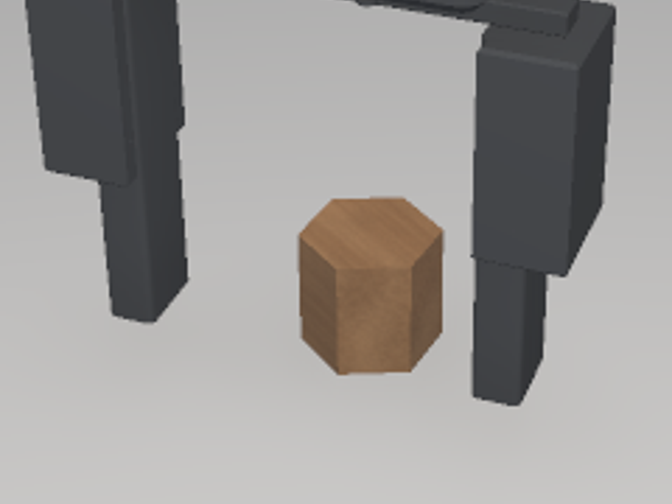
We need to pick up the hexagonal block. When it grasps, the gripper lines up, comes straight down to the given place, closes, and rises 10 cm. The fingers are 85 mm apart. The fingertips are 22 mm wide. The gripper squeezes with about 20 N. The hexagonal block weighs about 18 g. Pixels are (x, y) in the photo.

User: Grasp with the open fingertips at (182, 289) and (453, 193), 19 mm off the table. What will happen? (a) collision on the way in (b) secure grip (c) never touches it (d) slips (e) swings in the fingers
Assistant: d
